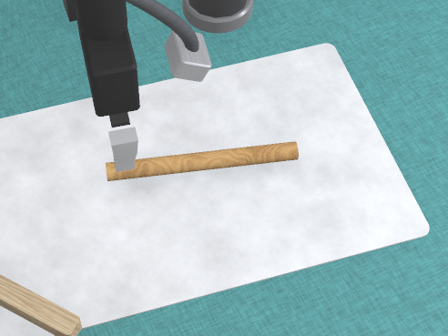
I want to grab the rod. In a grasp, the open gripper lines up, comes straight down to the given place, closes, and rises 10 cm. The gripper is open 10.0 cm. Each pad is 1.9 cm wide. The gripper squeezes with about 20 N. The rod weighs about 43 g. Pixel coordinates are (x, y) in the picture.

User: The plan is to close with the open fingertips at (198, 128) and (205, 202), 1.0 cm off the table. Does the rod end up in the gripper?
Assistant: Yes.
